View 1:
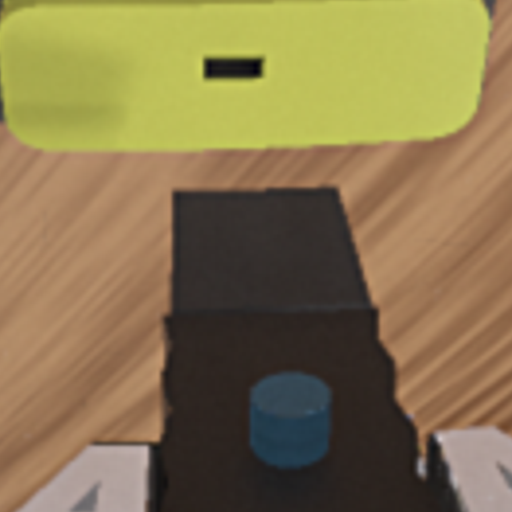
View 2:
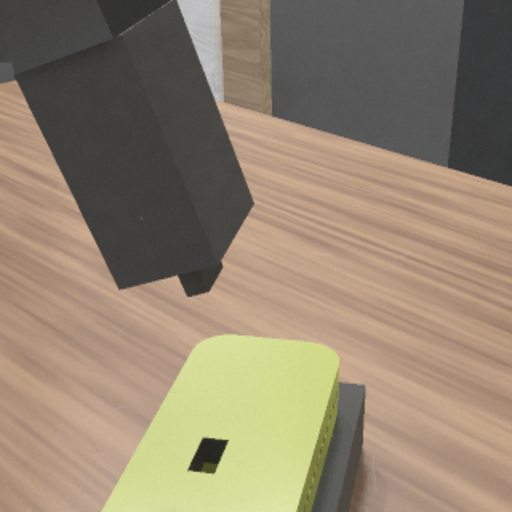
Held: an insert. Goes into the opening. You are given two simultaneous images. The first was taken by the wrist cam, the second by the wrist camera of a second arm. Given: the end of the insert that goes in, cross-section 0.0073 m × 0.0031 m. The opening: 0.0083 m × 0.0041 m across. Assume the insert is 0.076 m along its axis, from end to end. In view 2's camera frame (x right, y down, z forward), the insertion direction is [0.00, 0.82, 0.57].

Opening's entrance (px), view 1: (234, 68)
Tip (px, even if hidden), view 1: (252, 219)
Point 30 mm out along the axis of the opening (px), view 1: (248, 225)
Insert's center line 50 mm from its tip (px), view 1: (286, 483)
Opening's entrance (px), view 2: (208, 455)
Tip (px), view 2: (206, 282)
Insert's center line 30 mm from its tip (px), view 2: (105, 50)
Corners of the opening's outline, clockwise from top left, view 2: (202, 437), (229, 440), (214, 474), (186, 470)
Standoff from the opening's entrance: 28.0 mm
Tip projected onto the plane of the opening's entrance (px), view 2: (217, 453)
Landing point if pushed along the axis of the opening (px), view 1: (238, 74)

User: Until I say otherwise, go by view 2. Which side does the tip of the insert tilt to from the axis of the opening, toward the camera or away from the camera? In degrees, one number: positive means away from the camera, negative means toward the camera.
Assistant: -5.2

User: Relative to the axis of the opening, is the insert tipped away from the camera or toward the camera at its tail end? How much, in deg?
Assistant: Away, 5.2°

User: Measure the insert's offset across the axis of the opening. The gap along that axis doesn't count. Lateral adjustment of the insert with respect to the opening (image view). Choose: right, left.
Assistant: Left

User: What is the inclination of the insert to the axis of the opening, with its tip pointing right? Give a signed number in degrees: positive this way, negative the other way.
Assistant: 18.6

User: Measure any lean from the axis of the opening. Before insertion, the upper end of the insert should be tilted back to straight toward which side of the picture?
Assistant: Right

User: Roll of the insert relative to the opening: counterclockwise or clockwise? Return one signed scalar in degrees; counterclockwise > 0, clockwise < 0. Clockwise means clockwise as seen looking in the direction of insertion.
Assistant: 0.0
